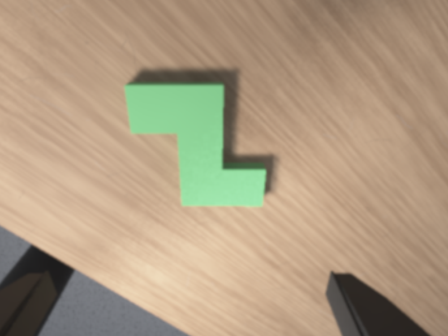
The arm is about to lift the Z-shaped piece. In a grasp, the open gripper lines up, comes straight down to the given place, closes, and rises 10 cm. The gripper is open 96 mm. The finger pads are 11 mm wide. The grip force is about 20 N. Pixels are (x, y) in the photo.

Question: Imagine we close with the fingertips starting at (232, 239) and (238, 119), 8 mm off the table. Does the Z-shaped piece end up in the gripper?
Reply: Yes.
